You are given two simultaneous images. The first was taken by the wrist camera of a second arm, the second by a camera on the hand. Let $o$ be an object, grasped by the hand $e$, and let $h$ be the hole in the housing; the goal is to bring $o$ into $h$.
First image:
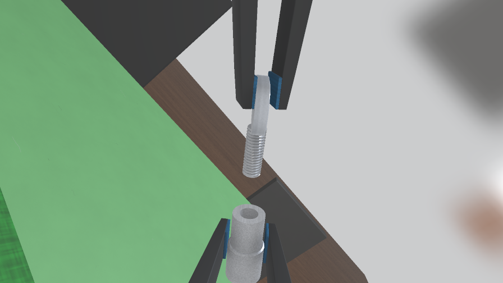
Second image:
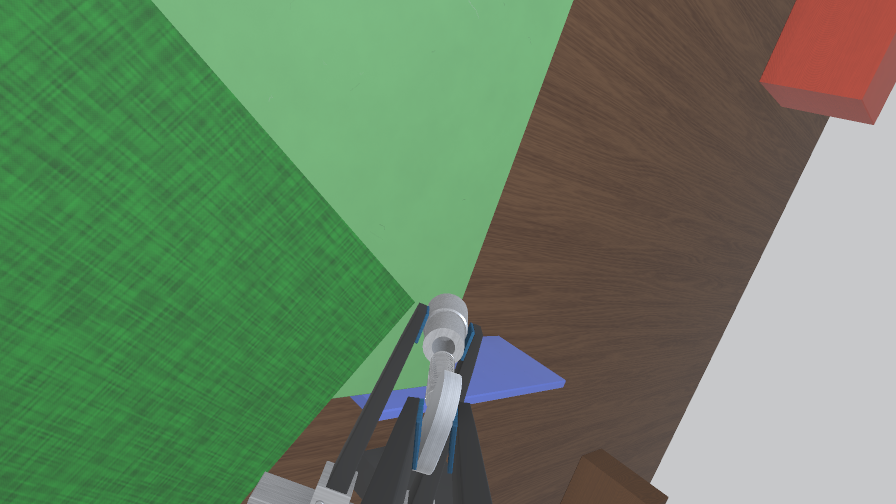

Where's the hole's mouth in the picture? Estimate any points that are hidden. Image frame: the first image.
(249,213)

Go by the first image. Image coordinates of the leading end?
(251,173)

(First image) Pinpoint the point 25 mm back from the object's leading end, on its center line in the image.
(256,131)

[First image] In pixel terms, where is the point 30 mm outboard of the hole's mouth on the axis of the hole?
(253,164)

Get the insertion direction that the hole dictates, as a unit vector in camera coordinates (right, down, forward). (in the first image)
[-0.08, 0.92, 0.38]

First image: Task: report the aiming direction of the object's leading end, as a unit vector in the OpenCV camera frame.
[-0.10, 0.88, 0.46]

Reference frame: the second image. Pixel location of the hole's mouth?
(443,347)

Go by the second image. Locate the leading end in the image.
(442,361)

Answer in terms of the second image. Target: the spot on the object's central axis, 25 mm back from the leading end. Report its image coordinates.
(439,397)

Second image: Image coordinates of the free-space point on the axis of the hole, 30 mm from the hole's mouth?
(440,379)

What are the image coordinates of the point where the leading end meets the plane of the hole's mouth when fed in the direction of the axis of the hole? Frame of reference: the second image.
(445,338)

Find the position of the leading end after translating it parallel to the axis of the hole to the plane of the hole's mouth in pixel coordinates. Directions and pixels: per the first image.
(247,208)

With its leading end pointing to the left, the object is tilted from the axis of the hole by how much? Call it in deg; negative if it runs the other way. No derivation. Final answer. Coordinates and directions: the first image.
1.4

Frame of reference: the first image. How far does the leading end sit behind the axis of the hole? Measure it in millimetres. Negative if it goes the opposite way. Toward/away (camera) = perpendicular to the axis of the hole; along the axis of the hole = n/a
4.3

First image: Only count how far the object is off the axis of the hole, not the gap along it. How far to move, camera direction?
4.3 mm toward the camera.

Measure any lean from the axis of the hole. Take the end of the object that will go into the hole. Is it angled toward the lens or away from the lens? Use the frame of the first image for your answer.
Away from the lens

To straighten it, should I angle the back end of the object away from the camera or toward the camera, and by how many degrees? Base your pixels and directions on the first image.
Away from the camera, 4.9 degrees

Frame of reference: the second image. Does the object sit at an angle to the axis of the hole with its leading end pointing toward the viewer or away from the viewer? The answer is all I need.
toward

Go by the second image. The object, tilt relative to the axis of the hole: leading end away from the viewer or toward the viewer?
toward

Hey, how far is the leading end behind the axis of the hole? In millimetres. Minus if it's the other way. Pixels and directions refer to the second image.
-4.4

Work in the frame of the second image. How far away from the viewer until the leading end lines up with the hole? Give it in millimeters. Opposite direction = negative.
4.4
